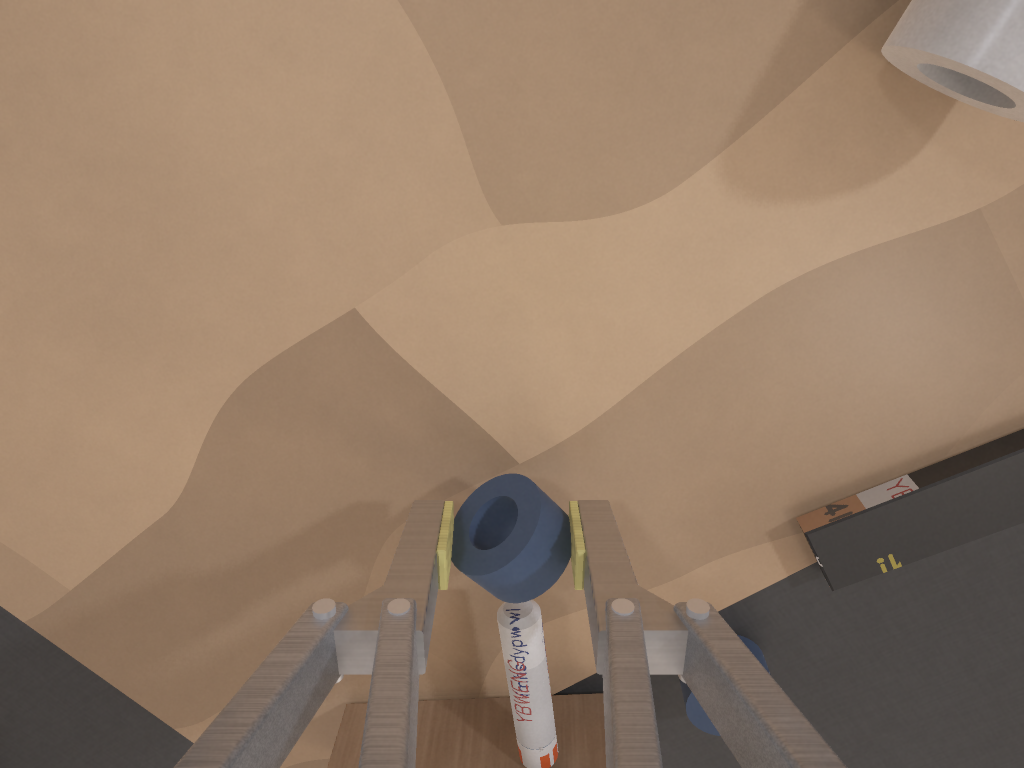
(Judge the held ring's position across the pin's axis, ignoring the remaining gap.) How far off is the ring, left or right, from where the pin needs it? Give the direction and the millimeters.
4.8 mm right

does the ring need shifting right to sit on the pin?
no

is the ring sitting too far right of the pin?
yes

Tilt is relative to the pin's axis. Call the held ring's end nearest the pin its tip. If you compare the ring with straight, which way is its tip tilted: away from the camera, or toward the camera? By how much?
Away from the camera, 14 degrees

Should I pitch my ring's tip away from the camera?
No.

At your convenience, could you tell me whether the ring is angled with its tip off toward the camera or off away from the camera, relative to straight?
Away

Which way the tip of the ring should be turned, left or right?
It should be turned to the left.

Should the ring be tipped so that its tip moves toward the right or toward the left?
Its tip should move toward the left.
